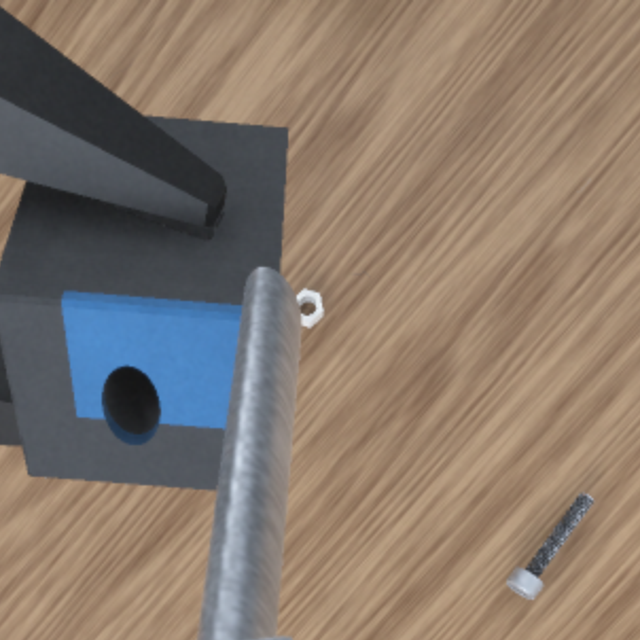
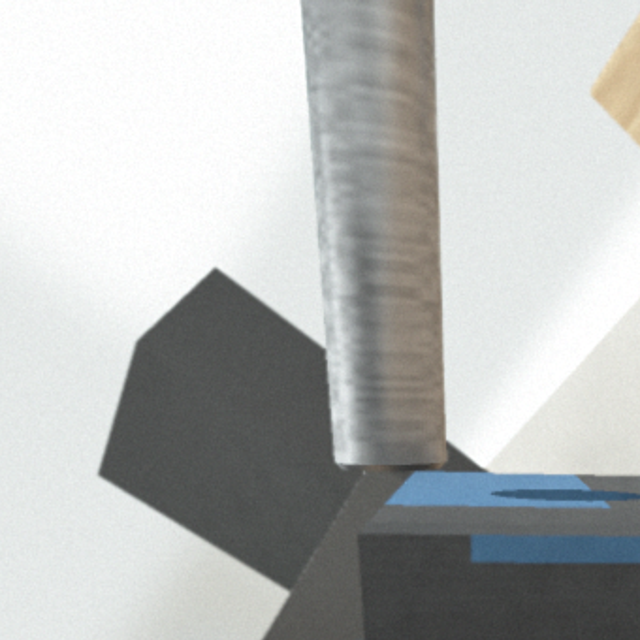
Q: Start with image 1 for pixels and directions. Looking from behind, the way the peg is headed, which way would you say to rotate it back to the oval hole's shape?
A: Clockwise.

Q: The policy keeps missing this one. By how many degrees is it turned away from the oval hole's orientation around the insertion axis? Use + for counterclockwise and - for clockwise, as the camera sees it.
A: 22°

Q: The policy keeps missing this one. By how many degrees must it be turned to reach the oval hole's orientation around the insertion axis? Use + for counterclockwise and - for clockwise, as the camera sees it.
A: -22°

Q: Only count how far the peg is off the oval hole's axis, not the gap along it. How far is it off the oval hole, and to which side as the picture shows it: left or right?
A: 13.6 mm to the right

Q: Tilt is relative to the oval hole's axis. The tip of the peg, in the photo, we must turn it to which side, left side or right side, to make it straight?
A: left

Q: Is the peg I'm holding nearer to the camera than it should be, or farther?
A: It's nearer than it should be.

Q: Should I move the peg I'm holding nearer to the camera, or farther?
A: I should move it farther.

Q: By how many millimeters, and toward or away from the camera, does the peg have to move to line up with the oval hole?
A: 14.9 mm away from the camera.
